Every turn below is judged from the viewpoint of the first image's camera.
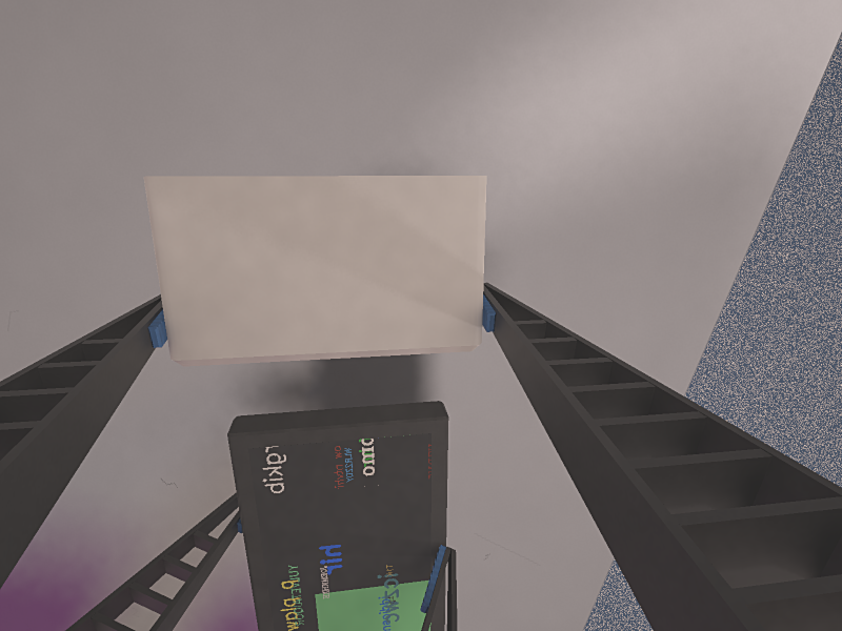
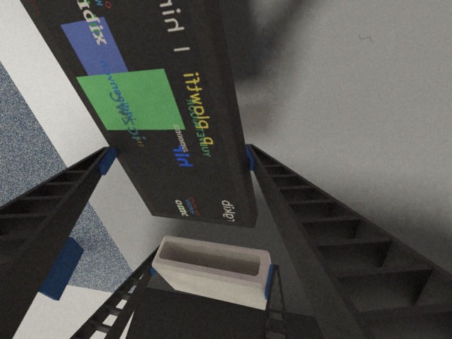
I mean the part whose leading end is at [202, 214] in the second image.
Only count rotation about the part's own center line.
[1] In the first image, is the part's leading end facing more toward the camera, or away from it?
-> toward

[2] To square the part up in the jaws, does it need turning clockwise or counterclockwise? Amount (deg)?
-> clockwise, 23 degrees
